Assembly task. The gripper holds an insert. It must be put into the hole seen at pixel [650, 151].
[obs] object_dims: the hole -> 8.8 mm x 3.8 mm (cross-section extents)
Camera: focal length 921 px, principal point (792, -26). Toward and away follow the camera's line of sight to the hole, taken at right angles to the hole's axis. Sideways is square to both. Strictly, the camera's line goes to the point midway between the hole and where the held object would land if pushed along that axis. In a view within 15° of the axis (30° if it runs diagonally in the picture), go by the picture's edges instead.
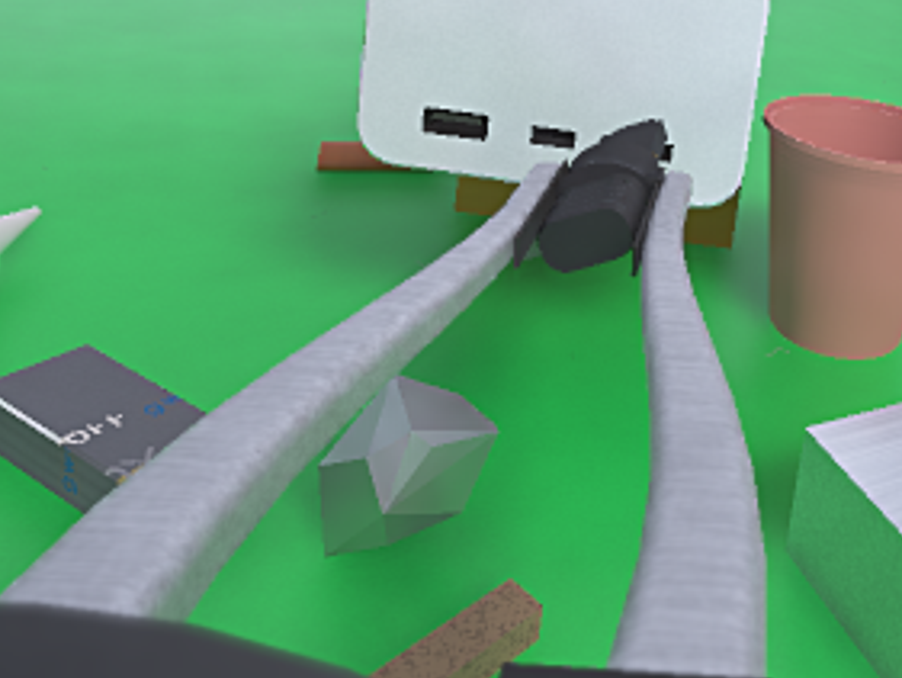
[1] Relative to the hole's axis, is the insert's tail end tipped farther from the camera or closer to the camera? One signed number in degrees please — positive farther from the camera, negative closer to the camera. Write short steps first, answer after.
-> If it were straight, the insert would be seen about 19° from end-on
It's seen about 21° from end-on
Its tail end leans 21 - 19 = 2° farther from the camera, so its tip points closer to the camera
=> 2
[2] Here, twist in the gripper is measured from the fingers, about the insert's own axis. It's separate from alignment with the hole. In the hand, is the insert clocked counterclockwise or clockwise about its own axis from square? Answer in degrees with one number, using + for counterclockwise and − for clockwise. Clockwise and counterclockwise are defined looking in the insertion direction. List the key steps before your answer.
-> Across its tip, its midline runs from (626, 130) to (652, 123)
Square in the fingers, that would run from (626, 126) to (652, 127)
So it's rolled about 21° counterclockwise
=> 21
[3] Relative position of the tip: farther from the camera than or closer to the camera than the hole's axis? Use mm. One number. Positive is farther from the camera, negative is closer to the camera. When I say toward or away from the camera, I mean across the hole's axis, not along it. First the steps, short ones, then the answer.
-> Tip at (639, 127), hole at (650, 151)
Gap along the axis ≈ 6.9 mm
Pushed straight in, it lands at (644, 116)
Its miss has a component of 29.9 px closer to the camera
Scale that way ≈ 4.91 px/mm
Offset = 29.9 / 4.91 = 6.1 mm
=> -6.1
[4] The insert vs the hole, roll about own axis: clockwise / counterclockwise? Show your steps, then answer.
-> Across its tip, its midline runs from (626, 130) to (652, 123)
Matched to the hole, that would run from (626, 125) to (652, 128)
So it's rolled about 25° counterclockwise
=> Counterclockwise
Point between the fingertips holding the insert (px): (614, 176)
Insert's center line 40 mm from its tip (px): (596, 217)
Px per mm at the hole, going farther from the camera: 4.9
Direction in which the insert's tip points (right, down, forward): [-0.01, -0.17, 0.99]
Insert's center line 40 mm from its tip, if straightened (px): (601, 208)
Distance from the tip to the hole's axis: 7.1 mm
